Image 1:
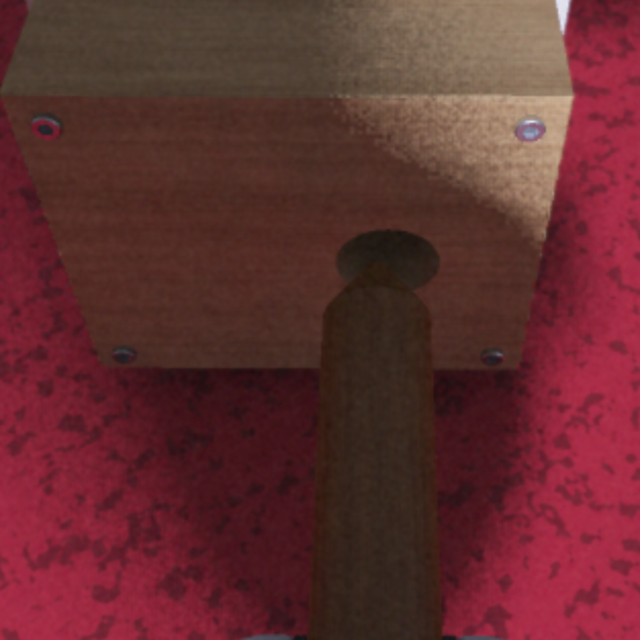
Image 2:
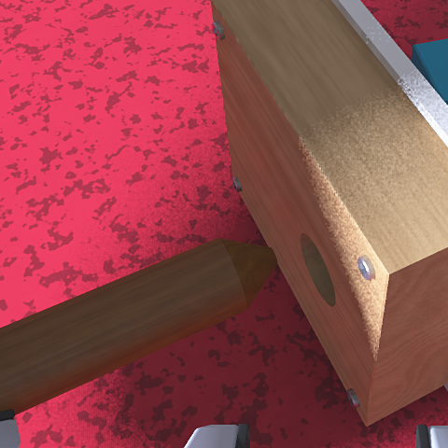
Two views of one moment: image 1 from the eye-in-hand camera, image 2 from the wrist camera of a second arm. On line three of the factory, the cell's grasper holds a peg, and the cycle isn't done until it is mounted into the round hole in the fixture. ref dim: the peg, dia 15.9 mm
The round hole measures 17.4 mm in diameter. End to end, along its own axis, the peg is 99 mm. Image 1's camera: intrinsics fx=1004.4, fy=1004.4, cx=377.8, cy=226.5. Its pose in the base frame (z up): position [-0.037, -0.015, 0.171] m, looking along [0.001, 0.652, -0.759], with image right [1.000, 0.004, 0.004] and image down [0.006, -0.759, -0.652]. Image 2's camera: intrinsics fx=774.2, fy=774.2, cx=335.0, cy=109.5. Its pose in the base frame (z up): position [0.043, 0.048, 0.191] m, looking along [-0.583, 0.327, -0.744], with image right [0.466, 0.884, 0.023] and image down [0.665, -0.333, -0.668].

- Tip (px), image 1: (377, 268)
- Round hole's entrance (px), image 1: (387, 263)
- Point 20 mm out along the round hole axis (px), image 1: (388, 364)
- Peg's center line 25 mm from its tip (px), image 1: (376, 412)
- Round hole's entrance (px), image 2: (317, 269)
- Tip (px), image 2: (274, 255)
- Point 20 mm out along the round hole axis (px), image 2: (233, 307)
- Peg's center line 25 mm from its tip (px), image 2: (159, 305)
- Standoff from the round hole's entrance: 9.3 mm
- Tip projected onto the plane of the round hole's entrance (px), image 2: (313, 238)
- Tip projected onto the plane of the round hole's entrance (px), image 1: (377, 222)
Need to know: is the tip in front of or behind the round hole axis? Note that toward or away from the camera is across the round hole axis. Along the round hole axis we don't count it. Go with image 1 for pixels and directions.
In front
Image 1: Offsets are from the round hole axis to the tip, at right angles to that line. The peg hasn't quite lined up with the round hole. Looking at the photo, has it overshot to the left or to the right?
It has overshot to the left.
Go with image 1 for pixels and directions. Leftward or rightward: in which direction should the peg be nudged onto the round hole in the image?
Rightward
